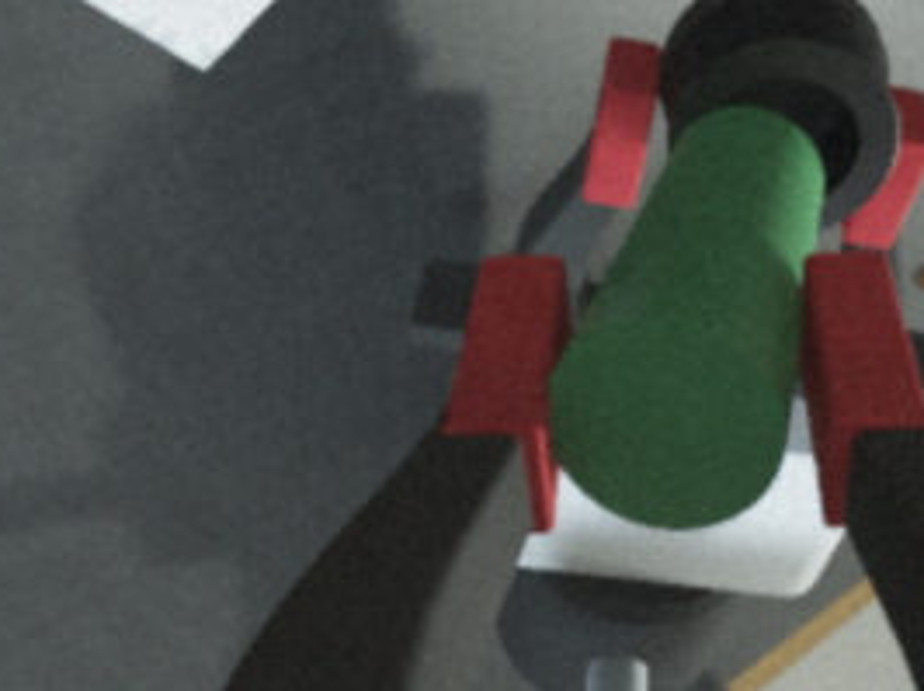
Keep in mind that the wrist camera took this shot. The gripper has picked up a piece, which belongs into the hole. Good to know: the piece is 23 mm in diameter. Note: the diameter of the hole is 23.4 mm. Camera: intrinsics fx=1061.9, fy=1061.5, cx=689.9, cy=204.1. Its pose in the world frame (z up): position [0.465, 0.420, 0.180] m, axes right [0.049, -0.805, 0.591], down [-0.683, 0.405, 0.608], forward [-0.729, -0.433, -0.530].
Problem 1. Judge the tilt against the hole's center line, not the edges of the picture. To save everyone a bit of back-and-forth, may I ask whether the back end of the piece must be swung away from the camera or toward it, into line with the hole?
Away
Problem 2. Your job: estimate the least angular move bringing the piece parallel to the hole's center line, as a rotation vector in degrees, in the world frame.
[11, -11, 5]
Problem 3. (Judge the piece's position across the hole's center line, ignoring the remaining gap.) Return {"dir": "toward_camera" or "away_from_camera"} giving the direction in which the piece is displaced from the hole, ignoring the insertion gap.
{"dir": "away_from_camera"}
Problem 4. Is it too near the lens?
No
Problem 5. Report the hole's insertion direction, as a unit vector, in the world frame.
[-0.21, -0.58, -0.79]
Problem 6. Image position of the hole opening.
x=783, y=146
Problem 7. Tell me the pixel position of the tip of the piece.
x=744, y=181
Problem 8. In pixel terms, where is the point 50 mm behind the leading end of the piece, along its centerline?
x=688, y=353
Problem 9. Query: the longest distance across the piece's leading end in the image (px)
156 px
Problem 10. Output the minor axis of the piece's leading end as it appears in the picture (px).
143 px
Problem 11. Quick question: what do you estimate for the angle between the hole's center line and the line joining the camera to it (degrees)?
32 degrees
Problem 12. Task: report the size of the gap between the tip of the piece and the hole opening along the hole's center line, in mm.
6 mm
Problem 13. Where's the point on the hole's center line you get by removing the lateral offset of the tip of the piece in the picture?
x=787, y=169
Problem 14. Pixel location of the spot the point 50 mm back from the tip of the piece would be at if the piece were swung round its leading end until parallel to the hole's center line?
x=769, y=435
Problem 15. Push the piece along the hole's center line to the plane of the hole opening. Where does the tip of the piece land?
x=742, y=157
